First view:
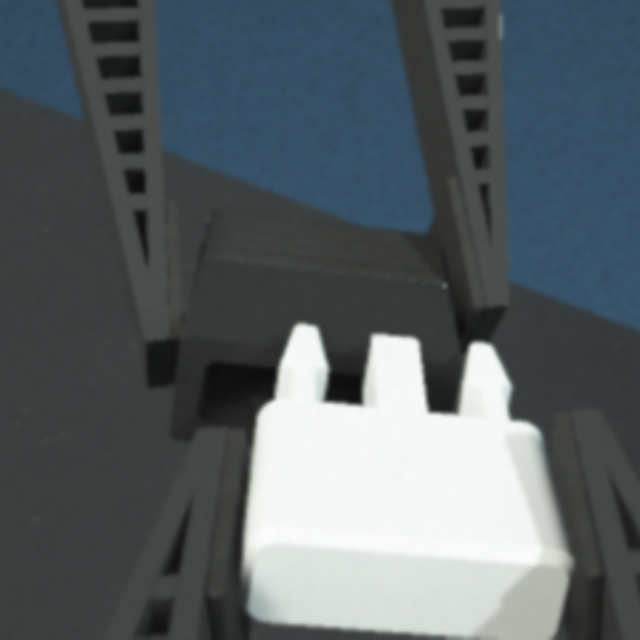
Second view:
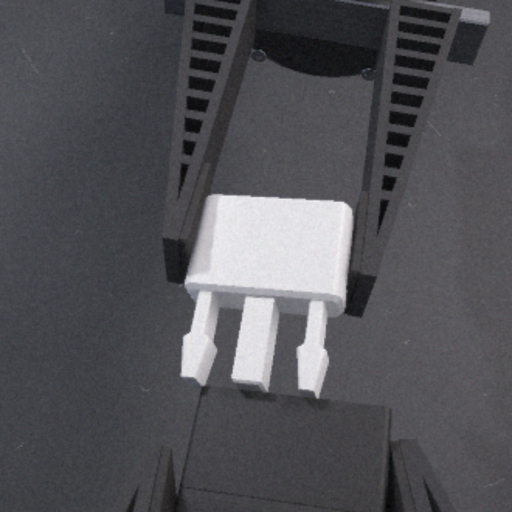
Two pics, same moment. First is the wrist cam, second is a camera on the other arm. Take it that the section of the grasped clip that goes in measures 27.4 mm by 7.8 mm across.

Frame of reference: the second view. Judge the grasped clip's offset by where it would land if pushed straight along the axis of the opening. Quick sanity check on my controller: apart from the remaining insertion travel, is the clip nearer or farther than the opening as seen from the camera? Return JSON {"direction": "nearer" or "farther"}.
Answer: {"direction": "nearer"}
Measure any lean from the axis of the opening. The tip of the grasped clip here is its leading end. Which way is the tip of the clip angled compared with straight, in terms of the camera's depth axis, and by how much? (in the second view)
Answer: Away from the camera, 4°
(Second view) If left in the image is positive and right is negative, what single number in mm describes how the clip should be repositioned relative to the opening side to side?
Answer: -9.5 mm
